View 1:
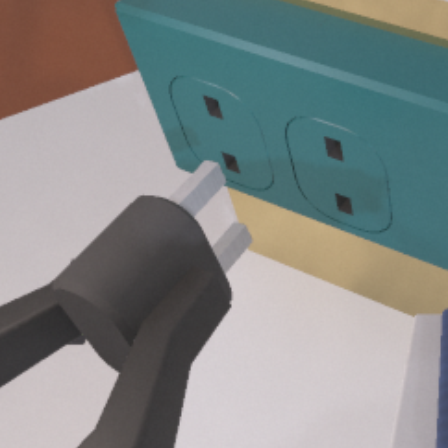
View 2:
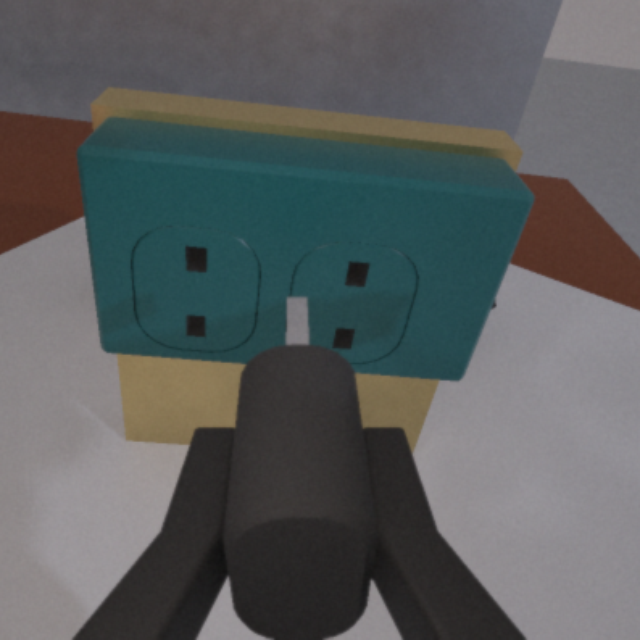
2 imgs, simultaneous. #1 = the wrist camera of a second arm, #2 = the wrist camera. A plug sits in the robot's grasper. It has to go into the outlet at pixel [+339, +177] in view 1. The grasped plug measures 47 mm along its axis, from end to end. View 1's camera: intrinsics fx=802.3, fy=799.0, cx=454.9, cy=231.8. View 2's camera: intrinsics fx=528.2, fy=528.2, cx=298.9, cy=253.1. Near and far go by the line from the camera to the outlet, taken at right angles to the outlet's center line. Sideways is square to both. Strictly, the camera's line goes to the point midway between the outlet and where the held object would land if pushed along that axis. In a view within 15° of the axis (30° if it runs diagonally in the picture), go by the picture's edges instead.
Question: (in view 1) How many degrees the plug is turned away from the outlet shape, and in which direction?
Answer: 6° counterclockwise

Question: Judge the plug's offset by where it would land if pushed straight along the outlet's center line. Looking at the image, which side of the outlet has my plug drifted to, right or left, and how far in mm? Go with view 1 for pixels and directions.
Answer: Left, 17 mm

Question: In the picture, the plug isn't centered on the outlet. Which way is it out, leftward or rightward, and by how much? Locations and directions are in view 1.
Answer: Leftward, 17 mm

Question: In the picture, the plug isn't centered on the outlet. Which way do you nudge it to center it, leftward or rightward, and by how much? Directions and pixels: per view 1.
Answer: Rightward, 17 mm
